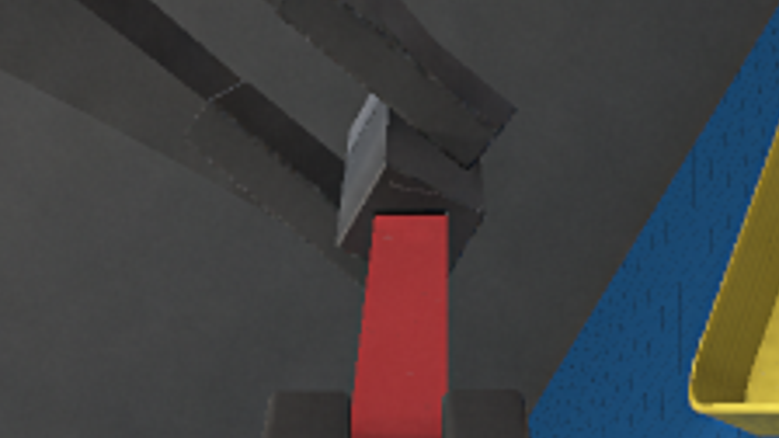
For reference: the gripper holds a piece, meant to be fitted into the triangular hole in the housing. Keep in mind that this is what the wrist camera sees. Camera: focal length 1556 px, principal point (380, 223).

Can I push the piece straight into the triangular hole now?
Yes. It's lined up and straight, so push it straight in.
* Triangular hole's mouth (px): (410, 231)
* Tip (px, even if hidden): (411, 233)
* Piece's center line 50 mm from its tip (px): (401, 401)
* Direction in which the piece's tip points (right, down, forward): [0.04, -0.36, 0.93]
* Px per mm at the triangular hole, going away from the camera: 6.7
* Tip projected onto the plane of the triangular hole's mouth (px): (411, 231)
